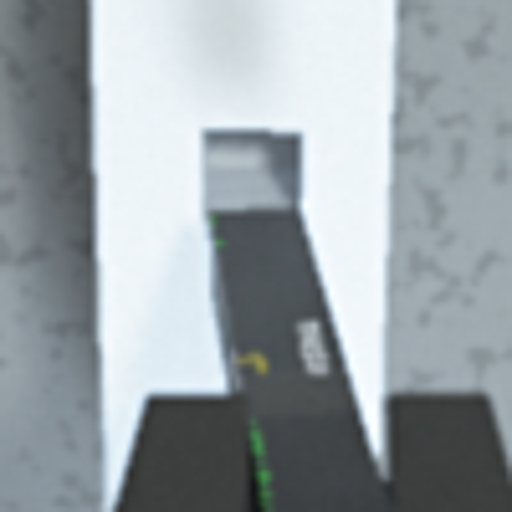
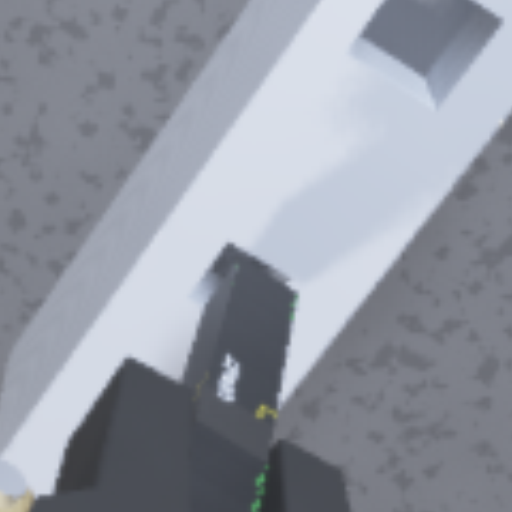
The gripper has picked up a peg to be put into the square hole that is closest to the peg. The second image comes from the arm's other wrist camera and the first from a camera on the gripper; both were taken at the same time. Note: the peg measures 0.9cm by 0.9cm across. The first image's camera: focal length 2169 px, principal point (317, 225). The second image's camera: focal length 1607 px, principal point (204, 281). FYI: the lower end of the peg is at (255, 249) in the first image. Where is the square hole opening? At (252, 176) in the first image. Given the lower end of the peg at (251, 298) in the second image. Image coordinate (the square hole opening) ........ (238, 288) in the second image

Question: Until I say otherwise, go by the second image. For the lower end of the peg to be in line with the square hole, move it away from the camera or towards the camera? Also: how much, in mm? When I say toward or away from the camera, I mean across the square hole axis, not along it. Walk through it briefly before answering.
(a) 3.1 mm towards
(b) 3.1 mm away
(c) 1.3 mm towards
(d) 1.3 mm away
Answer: The second image: tip at (251, 298), square hole at (238, 288)
The first image: tip at (255, 249), square hole at (252, 176)
Let g be the gap along the axis, d the offset away from the second image's camera, and s the offset to the right in the second image
s ≈ 1.5 mm
In the second image it looks 1.4 mm out along the axis: 0.45 g + 0.89 d - 0.01 s = 1.4
In the first image it looks 7.0 mm out along the axis: 0.43 g - 0.7 d + 0.57 s = 7.0
Solving: g = 9.3 mm, d = -3.1 mm
=> b

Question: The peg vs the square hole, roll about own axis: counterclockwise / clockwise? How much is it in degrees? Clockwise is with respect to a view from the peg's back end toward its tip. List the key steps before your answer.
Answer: Across its tip, its midline runs from (224, 281) to (277, 315)
Matched to the square hole, that would run from (225, 281) to (277, 315)
So it's rolled about 1° counterclockwise
=> counterclockwise, 1°

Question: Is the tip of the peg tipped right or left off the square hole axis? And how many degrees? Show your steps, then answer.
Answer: Tip at (251, 298)
30 mm back along its center line: (223, 413)
If it were straight, that would be at (257, 419)
The difference has a component of 34.6 px left
At about 8.82 px/mm, that's 34.6 / 8.82 = 3.9 mm
Its back end leans asin(3.9 / 30) = 7° that way, so its tip points right
=> right, 7°
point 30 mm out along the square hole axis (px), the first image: (242, 322)
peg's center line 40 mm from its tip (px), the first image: (302, 452)
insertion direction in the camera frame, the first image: [0.00, -0.45, 0.90]
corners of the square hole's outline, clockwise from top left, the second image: (228, 240), (291, 278), (249, 334), (186, 298)
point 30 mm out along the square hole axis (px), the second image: (243, 401)
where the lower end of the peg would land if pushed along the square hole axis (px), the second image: (249, 267)
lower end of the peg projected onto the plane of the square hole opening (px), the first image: (257, 207)

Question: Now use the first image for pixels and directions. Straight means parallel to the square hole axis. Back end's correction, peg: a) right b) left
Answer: b

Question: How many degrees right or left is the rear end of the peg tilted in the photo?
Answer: 7° right.
